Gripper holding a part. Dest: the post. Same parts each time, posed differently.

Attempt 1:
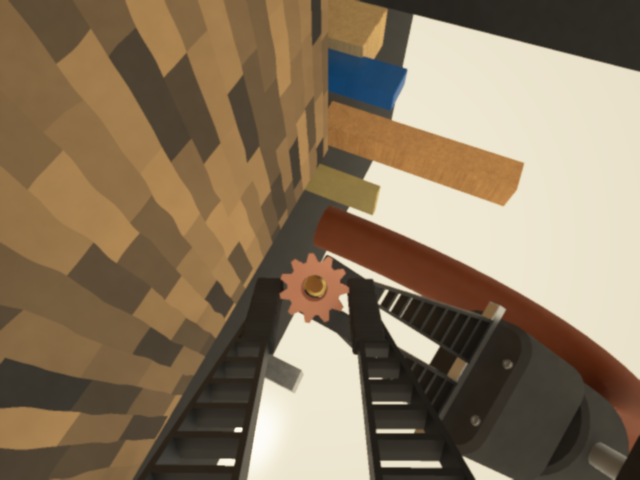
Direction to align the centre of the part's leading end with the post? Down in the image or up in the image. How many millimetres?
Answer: 0.0 mm

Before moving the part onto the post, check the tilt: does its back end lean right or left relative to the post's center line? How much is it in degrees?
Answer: 0 deg
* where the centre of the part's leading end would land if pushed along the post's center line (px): (315,285)
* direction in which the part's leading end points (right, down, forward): [0.01, 0.09, 1.00]

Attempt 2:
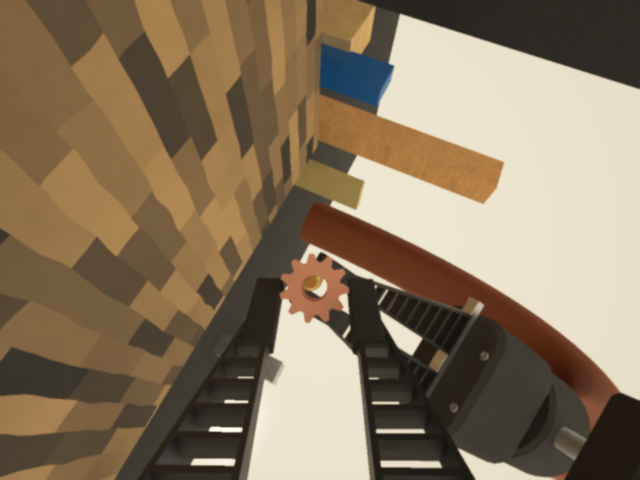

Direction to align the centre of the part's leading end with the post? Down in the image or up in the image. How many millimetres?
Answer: up, 1.3 mm

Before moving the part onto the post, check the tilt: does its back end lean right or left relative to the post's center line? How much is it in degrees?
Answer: left, 3 deg
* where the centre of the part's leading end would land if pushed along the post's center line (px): (314,284)
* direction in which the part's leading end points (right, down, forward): [0.01, 0.09, 1.00]

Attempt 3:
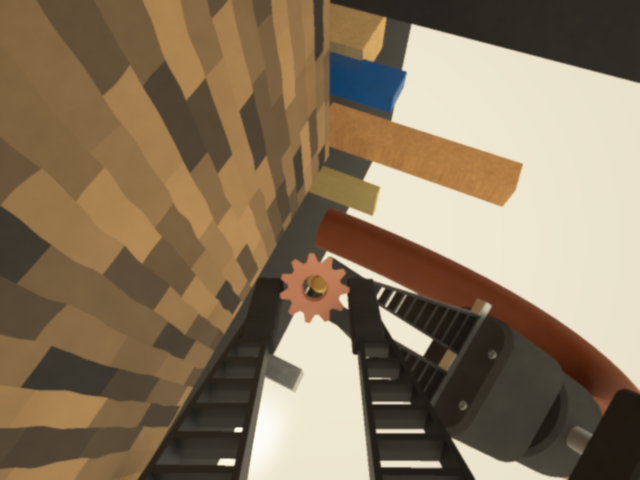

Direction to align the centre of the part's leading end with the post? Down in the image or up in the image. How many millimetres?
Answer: up, 0.1 mm

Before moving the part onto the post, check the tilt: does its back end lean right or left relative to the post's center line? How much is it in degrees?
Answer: right, 1 deg
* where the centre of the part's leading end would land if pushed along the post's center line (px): (316,283)
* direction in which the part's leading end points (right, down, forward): [-0.01, 0.09, 1.00]

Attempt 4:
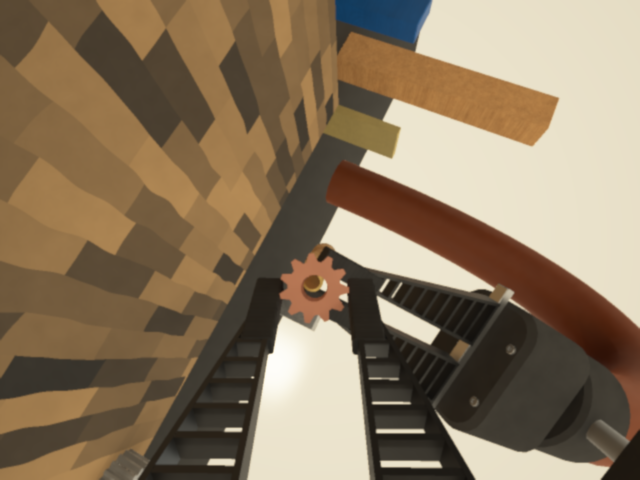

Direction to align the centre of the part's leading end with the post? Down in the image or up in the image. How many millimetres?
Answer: up, 1.1 mm

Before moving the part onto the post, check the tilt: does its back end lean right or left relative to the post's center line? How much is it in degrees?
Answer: right, 3 deg
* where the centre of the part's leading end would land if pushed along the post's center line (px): (316,284)
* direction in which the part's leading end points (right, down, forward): [0.01, 0.09, 1.00]

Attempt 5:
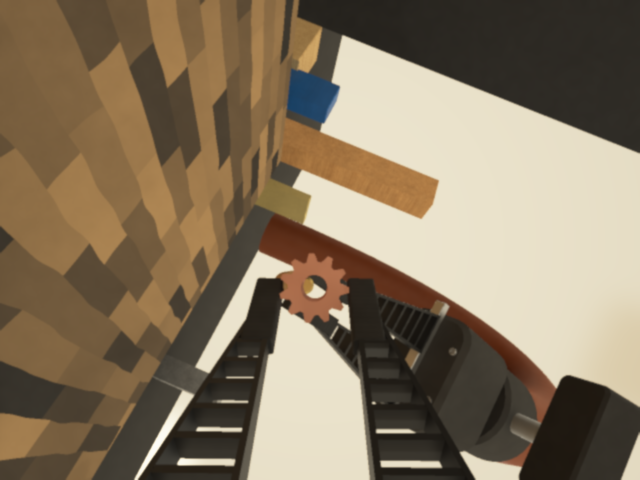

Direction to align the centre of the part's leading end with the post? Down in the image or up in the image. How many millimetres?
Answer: 0.0 mm

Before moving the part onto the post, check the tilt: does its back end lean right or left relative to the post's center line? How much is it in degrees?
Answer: left, 12 deg
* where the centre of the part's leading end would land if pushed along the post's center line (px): (305,285)
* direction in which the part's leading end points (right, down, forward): [0.01, 0.09, 1.00]
